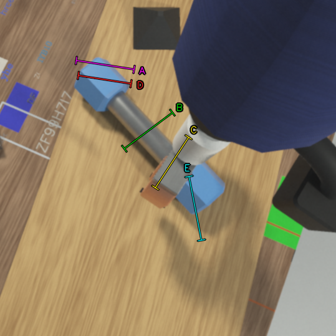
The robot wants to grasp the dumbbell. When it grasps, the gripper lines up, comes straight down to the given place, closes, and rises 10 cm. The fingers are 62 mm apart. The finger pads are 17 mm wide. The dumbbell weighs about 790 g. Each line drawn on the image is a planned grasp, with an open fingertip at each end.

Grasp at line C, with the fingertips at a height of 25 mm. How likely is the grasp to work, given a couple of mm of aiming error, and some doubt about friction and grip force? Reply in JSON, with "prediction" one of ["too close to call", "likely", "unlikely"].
{"prediction": "unlikely"}
